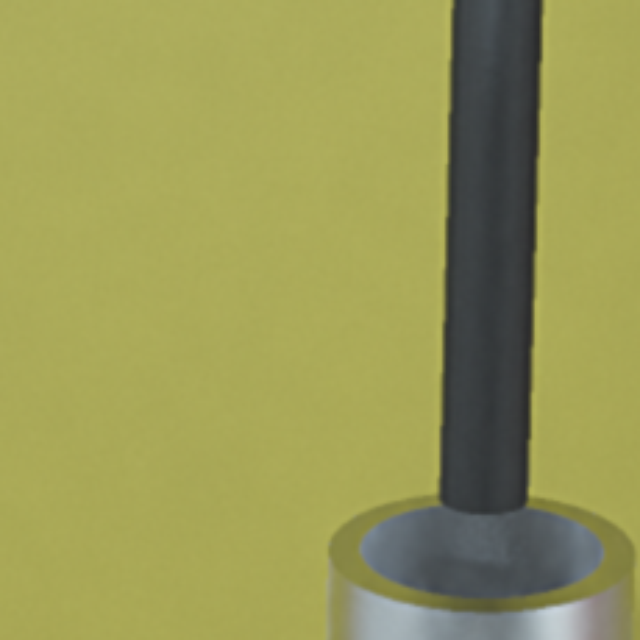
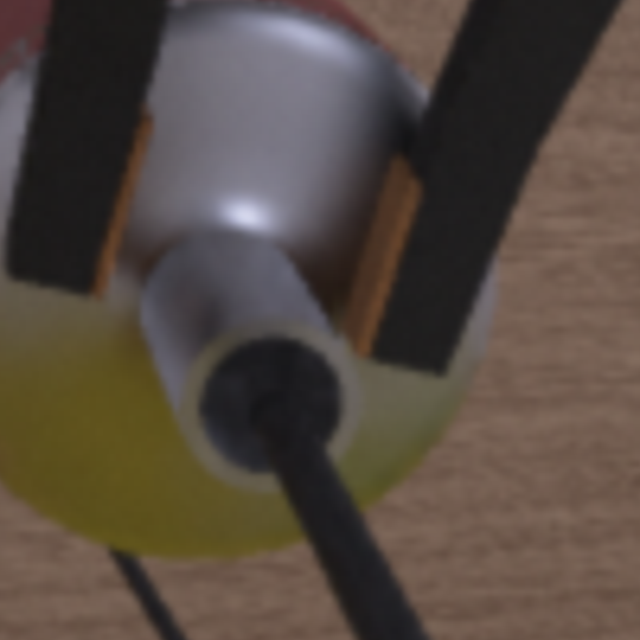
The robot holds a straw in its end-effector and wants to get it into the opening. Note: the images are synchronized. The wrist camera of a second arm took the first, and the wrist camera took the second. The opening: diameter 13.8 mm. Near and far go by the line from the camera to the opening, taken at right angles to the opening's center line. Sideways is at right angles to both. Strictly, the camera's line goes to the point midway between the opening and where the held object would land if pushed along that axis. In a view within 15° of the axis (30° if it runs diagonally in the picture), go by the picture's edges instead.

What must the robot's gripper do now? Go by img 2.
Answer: It's lined up and straight, so slide it straight in.
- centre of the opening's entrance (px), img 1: x=482, y=547
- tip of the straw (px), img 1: x=483, y=498
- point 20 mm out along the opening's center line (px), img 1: x=492, y=200
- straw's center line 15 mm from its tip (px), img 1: x=491, y=237
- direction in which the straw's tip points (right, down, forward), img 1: [-0.03, 1.00, 0.06]
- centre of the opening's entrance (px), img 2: x=271, y=405
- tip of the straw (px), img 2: x=276, y=415
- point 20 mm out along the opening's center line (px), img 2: x=309, y=478
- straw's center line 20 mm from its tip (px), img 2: x=315, y=490
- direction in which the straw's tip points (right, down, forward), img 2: [-0.28, -0.16, 0.95]
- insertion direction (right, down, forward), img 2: [-0.28, -0.16, 0.95]
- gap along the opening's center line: 2.9 mm
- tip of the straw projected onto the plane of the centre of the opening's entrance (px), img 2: x=271, y=405
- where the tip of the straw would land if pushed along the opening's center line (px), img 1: x=482, y=547
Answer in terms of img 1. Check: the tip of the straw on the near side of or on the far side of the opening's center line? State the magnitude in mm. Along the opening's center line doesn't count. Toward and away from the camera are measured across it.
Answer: 0.0 mm
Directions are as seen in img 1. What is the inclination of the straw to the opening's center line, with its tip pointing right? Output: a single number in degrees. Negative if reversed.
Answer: 0
